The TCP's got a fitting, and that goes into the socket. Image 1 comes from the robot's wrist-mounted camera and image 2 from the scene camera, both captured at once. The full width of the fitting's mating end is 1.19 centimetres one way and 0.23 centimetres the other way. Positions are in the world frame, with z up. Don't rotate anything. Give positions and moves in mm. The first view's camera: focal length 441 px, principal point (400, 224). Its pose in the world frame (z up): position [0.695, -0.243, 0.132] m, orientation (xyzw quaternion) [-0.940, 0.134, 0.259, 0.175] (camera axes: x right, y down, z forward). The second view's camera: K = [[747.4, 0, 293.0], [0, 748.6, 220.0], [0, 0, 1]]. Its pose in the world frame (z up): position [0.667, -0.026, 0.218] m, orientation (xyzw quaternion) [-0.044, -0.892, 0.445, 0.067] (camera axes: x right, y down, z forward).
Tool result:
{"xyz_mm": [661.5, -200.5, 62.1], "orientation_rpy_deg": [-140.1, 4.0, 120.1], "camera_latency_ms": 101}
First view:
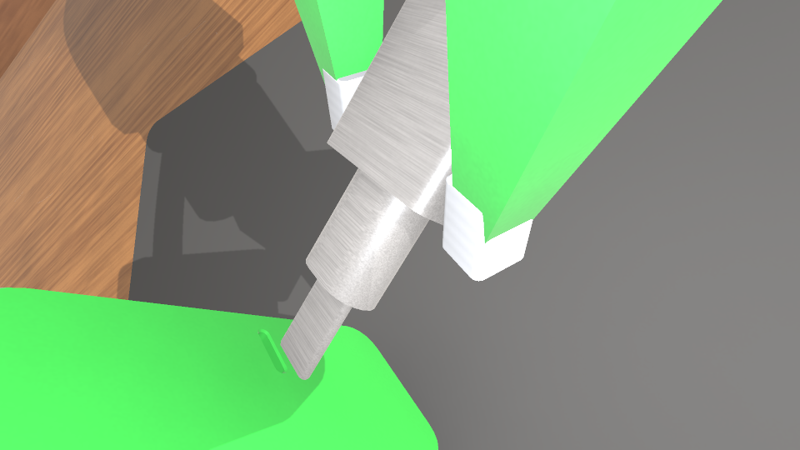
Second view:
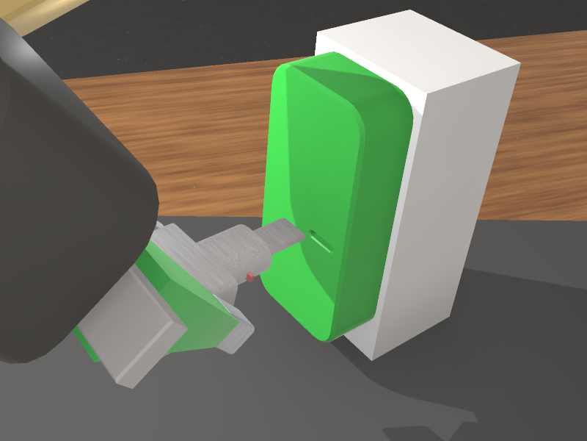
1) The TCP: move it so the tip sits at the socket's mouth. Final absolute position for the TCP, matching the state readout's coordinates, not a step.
[652.4, -196.4, 59.3]
